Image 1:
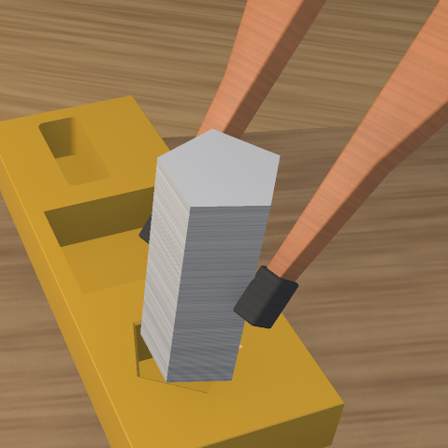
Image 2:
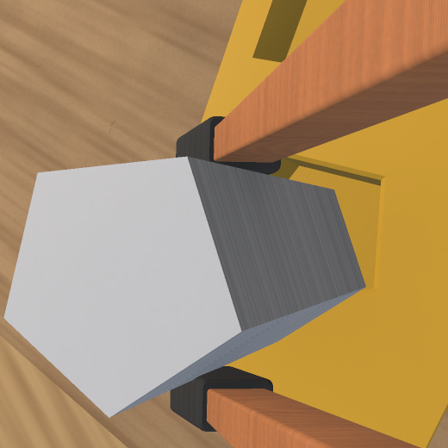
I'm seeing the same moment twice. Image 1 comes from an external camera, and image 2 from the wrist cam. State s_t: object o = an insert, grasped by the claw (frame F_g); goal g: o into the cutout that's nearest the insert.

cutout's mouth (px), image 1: (183, 347)
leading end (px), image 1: (193, 345)
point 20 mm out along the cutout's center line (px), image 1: (187, 310)
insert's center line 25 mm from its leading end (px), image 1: (200, 298)
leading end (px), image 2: (279, 260)
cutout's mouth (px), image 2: (298, 234)
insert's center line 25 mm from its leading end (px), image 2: (244, 264)
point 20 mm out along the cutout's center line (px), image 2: (275, 231)
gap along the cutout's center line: 8 mm
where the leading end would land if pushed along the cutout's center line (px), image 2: (289, 260)
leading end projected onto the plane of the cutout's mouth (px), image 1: (191, 360)
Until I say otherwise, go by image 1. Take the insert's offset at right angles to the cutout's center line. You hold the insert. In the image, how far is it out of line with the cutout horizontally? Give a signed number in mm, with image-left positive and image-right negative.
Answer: -3 mm
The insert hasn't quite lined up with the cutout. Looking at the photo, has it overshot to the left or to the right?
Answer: It has overshot to the right.
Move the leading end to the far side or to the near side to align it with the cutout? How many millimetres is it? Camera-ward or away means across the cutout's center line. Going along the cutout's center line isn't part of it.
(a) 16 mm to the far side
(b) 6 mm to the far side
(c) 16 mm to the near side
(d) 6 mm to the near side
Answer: b
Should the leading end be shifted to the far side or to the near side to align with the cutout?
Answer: far side
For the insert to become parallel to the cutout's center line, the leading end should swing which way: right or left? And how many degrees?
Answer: 1° right
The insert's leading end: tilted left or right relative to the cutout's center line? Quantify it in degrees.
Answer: 1° left
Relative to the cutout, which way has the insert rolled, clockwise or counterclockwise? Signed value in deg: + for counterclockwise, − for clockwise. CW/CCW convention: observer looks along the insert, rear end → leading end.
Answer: 19
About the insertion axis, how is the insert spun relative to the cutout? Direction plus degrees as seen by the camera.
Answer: CCW 19°
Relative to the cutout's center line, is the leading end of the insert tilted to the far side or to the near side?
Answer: far side
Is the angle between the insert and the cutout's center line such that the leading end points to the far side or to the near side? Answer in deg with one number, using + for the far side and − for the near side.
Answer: 2
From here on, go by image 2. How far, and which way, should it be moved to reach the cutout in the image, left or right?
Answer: 2 mm right
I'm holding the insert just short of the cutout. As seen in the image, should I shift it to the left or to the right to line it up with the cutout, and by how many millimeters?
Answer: To the right, 2 mm
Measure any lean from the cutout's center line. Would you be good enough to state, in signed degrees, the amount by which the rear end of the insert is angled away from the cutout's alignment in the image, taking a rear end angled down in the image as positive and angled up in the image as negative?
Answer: +2°
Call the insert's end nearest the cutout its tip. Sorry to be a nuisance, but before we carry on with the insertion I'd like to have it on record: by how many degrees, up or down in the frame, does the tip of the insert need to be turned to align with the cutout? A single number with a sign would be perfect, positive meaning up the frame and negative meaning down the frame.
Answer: -2°
